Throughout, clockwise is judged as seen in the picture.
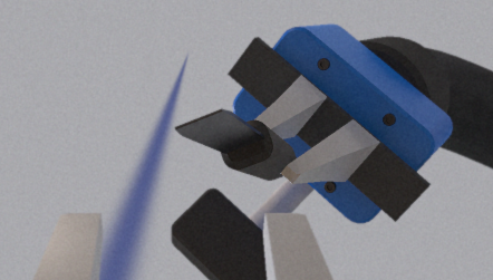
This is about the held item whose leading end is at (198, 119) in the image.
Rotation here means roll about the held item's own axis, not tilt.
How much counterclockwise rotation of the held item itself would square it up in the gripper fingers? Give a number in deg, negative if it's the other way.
28
